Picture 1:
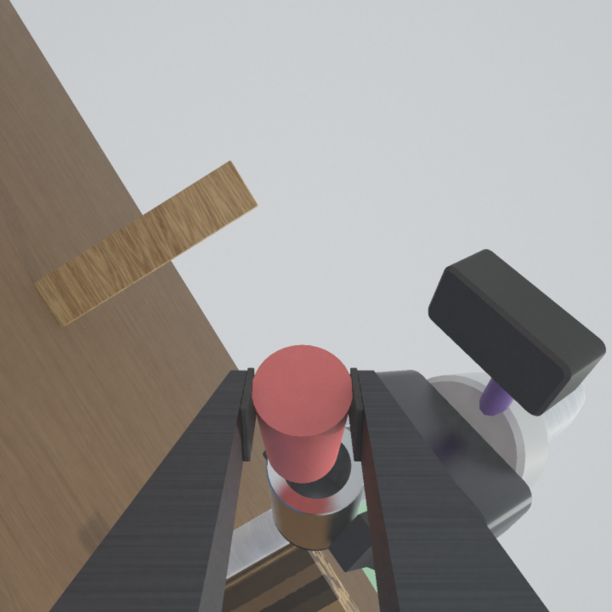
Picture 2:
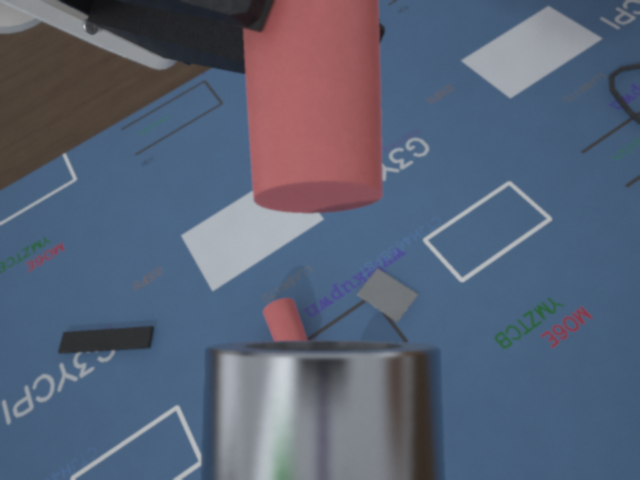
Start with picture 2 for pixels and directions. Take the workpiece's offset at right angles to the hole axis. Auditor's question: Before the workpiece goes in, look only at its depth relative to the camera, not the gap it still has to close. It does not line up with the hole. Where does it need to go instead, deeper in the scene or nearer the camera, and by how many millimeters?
Nearer the camera, 6.0 mm
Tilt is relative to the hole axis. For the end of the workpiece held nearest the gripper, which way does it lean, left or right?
left
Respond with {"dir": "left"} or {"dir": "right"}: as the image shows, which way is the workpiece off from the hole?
{"dir": "left"}
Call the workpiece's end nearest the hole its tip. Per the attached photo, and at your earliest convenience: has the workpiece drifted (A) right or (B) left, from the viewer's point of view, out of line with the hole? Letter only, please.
B
